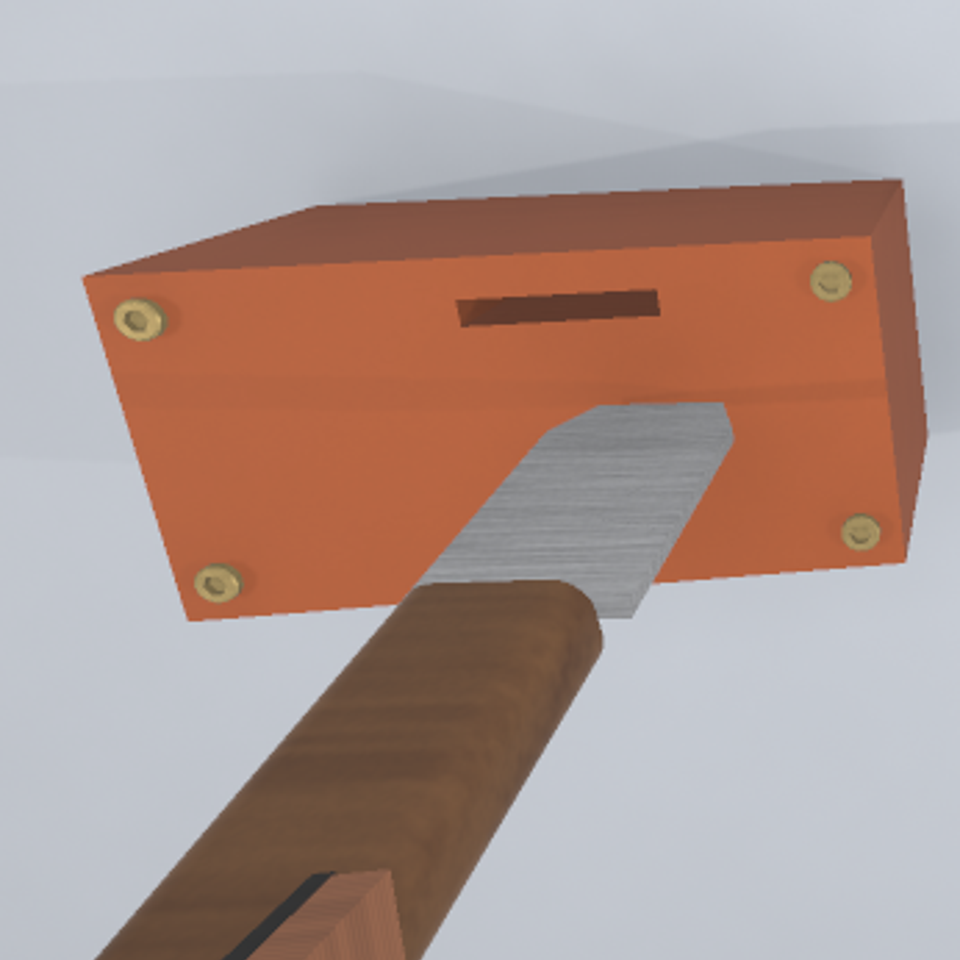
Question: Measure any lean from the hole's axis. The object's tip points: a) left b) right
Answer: b

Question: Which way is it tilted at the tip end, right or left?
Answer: right

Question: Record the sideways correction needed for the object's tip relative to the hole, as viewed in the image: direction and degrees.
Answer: Left, 6°

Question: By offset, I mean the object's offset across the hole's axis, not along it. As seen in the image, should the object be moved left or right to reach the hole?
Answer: Left

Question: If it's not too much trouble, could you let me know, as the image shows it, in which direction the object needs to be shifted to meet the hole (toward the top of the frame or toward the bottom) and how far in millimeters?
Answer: Toward the top of the frame, 13.0 mm

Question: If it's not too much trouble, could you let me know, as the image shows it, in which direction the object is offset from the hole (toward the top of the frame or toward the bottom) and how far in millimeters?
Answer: Toward the bottom of the frame, 13.0 mm

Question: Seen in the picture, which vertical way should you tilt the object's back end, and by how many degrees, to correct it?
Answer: Up, 10°

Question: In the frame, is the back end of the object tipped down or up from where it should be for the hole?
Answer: down

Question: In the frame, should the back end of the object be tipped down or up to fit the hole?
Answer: up
